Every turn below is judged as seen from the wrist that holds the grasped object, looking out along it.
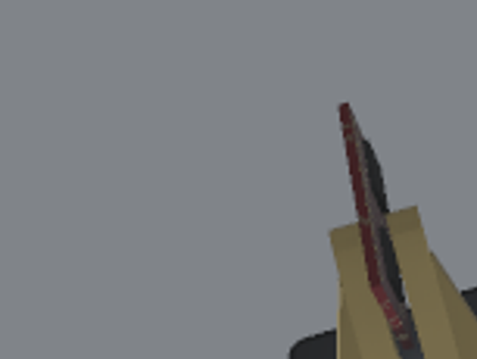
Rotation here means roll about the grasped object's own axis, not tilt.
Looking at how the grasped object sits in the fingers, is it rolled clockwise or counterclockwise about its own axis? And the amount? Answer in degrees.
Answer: Counterclockwise, 4 degrees
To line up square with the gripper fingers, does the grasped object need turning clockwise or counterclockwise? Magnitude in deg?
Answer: Clockwise, 4 degrees
